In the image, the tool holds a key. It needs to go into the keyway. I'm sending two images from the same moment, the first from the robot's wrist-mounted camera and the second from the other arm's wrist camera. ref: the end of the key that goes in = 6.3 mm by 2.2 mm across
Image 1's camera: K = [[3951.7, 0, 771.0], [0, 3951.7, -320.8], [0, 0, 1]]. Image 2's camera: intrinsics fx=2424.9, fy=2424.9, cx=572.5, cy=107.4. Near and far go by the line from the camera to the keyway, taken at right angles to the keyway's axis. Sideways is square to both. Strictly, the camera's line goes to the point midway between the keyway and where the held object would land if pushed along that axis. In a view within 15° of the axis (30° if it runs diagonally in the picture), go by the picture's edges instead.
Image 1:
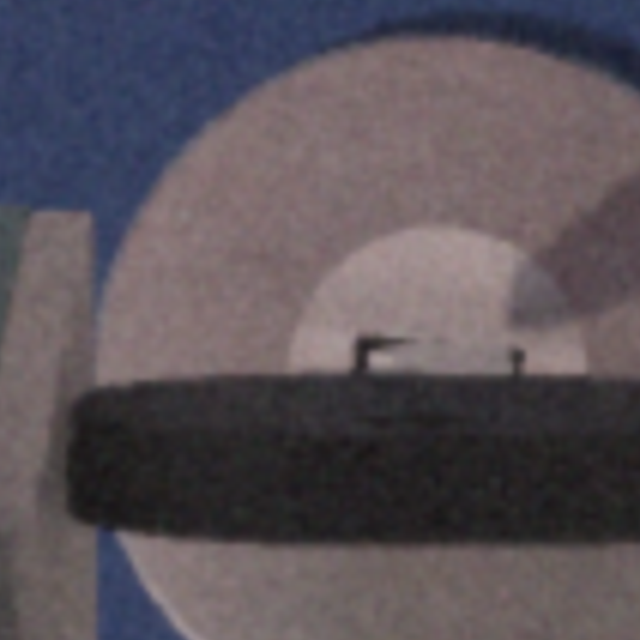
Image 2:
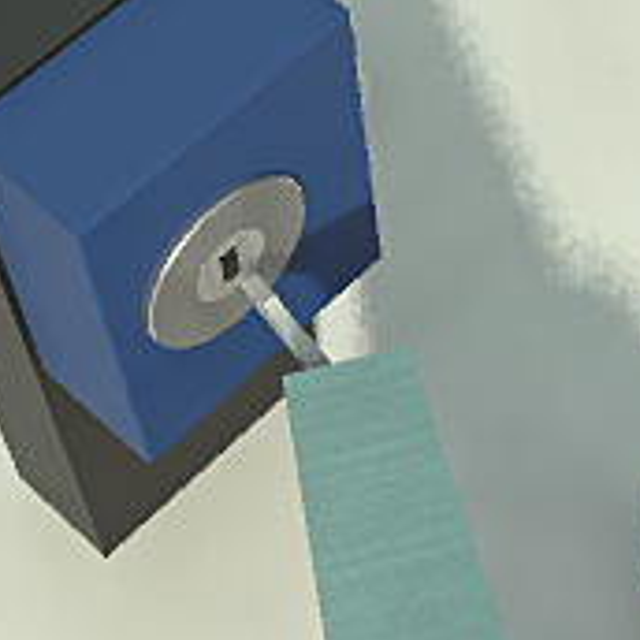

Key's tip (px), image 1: [427, 370]
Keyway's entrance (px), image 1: [436, 377]
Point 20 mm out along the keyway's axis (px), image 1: [385, 339]
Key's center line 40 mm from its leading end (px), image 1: [425, 479]
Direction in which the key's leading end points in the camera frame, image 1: [-0.08, 0.09, 0.99]
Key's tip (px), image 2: [249, 280]
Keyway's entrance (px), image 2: [230, 264]
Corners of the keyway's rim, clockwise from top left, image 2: [219, 258], [235, 244], [241, 271], [225, 285]
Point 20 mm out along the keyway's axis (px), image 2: [333, 351]
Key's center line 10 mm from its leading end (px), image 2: [293, 333]
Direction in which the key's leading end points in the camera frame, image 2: [-0.63, -0.68, 0.36]
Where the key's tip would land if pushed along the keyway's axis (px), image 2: [230, 264]
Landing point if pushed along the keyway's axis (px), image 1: [436, 376]
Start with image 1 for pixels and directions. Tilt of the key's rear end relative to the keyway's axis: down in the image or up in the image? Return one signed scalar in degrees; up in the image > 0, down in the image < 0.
-8.5
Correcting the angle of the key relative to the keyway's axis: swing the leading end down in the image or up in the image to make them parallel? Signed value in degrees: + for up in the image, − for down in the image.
-8.5
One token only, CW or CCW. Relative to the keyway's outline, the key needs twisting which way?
CW
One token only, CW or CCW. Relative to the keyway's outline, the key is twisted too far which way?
CCW
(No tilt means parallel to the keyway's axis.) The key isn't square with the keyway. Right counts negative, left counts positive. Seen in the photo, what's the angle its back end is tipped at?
-5.4°
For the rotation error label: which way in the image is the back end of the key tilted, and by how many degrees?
Right, 5.4°
